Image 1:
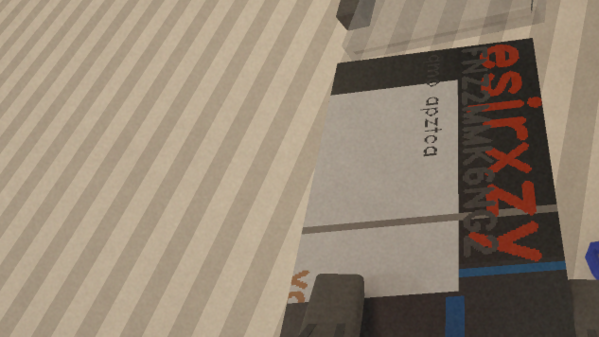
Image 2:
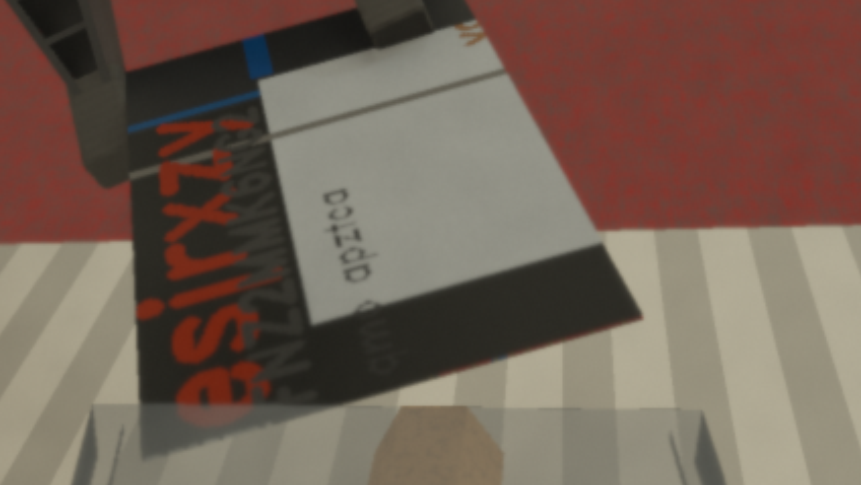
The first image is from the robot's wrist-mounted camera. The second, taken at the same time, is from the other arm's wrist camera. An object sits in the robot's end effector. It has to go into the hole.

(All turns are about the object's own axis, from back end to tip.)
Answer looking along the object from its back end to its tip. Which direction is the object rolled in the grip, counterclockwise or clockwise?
Counterclockwise
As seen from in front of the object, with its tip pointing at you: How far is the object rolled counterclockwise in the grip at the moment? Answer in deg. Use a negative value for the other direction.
-10.6
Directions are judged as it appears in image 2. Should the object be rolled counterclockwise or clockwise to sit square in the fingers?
Counterclockwise
